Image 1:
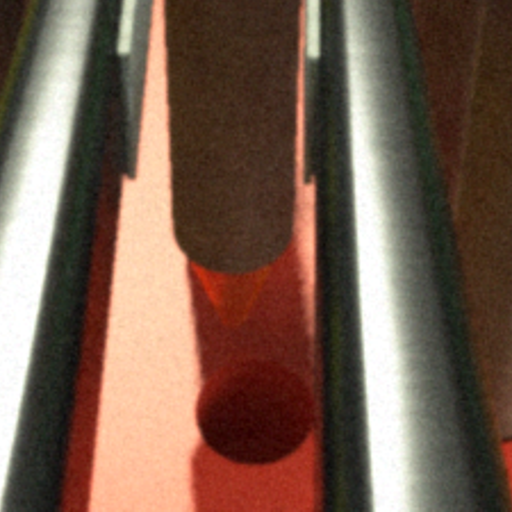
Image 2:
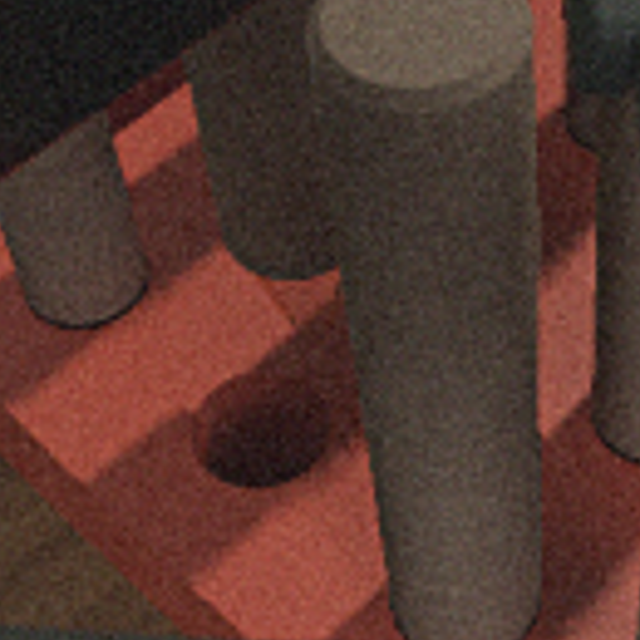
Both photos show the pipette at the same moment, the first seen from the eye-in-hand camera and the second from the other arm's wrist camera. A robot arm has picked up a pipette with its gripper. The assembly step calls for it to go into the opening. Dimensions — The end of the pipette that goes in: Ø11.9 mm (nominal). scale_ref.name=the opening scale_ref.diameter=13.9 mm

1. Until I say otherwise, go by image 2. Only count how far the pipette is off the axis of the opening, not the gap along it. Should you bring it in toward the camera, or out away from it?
In toward the camera

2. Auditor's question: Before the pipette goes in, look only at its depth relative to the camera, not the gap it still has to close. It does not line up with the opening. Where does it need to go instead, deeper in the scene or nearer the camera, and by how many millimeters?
Nearer the camera, 7 mm

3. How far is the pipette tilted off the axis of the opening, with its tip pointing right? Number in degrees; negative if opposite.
0
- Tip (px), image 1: [233, 320]
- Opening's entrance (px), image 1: [254, 411]
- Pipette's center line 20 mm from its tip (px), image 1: [233, 212]
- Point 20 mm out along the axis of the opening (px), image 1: [256, 307]
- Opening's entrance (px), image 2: [260, 428]
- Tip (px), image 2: [314, 336]
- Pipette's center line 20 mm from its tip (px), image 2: [292, 208]
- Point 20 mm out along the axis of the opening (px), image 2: [232, 310]
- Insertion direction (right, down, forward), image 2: [0.11, 0.75, 0.65]
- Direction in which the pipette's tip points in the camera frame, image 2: [0.11, 0.76, 0.65]
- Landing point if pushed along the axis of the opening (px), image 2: [319, 360]
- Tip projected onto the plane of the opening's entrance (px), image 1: [233, 341]

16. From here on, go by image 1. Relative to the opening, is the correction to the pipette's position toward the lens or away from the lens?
Toward the lens

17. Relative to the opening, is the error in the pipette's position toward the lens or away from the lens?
Away from the lens
